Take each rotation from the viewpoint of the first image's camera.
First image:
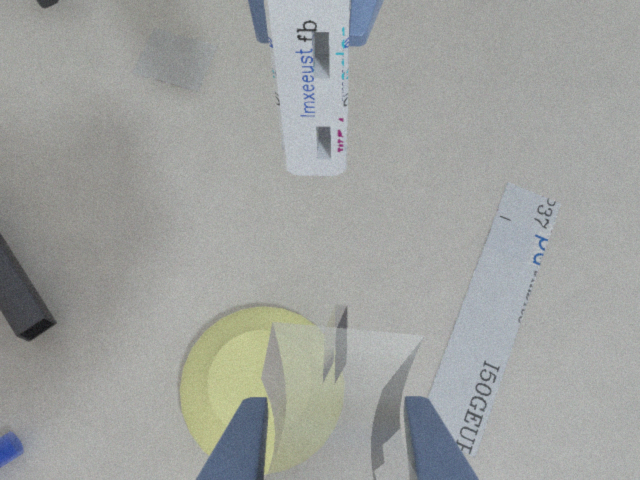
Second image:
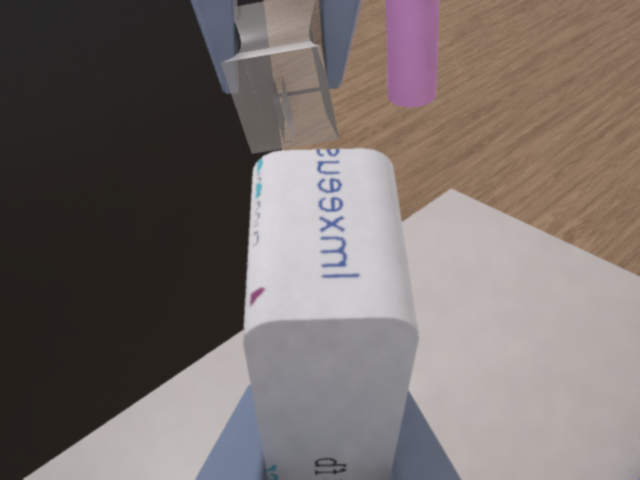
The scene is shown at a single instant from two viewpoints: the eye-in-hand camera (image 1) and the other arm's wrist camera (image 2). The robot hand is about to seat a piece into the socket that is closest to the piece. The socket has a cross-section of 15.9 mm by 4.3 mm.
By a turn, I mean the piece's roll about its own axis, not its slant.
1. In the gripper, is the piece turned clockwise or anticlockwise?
clockwise

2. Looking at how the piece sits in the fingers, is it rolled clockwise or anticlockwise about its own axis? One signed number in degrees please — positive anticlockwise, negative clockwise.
-10

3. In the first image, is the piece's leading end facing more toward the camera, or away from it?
away
